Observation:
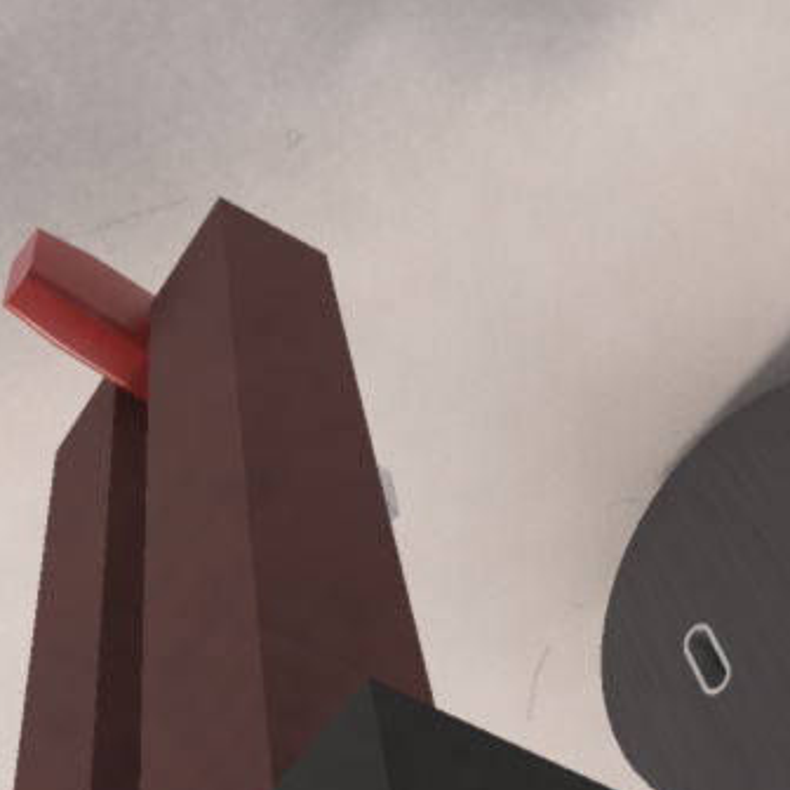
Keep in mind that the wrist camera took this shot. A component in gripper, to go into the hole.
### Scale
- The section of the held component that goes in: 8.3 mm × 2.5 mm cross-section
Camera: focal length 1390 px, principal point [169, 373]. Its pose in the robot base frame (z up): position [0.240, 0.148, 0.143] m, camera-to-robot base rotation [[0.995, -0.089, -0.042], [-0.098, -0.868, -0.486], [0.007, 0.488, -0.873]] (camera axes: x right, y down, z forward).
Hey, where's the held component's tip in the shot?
[388, 498]

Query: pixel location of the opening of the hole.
[706, 658]

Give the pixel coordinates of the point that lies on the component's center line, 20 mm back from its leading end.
[234, 401]

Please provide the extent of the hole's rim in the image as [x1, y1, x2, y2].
[688, 628, 726, 689]

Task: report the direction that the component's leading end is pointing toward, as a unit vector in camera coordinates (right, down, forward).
[0.81, 0.51, 0.28]

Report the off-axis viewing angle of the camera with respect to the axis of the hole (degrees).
52

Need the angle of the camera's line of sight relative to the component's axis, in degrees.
63

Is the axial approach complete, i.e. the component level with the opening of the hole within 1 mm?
No

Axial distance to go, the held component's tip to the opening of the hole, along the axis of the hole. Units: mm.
43.0 mm

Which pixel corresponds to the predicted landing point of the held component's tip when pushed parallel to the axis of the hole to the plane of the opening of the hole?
[706, 657]

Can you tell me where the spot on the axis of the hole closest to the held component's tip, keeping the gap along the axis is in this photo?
[388, 499]

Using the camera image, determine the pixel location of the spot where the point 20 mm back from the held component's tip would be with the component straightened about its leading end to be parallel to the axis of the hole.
[224, 416]

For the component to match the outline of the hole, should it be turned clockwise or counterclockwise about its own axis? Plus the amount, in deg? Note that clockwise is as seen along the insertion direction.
1° counterclockwise

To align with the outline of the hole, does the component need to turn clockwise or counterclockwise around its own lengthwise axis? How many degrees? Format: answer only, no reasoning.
1° counterclockwise

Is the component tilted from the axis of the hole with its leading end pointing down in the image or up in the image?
Down

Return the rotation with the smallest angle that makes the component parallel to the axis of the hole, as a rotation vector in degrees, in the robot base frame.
[0, 0, 6]

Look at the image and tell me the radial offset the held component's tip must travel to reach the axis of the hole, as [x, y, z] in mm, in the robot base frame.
[0.0, 0.0, 0.1]

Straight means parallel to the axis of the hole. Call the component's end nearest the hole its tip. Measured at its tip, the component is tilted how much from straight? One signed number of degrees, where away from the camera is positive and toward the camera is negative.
+2°

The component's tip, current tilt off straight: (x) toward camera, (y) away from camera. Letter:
y

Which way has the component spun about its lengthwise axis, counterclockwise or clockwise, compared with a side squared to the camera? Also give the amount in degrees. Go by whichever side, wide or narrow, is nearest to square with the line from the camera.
24° clockwise

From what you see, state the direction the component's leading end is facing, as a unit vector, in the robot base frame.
[0.75, -0.66, 0.01]
